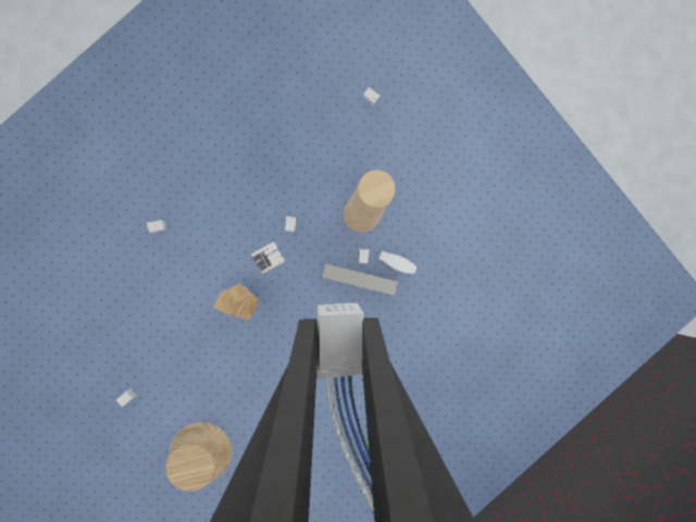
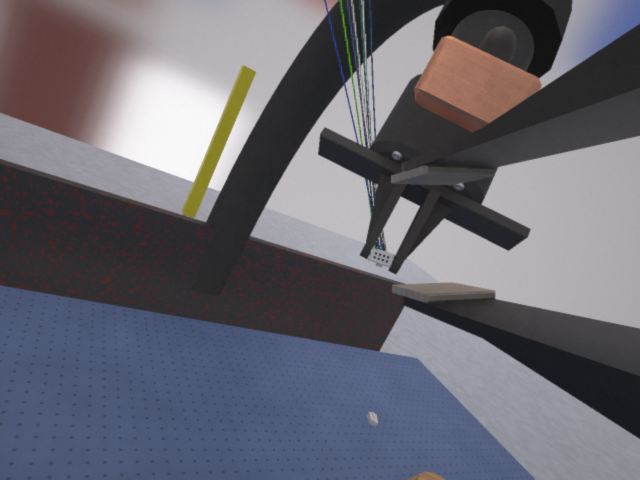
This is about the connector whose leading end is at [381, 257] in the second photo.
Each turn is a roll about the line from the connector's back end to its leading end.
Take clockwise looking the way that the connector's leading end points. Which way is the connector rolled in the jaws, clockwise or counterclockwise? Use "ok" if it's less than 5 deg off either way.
Clockwise
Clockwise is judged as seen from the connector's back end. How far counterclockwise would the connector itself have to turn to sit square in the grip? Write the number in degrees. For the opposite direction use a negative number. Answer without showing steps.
9
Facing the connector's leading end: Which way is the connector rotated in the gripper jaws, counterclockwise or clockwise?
Counterclockwise
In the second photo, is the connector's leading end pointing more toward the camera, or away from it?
Toward
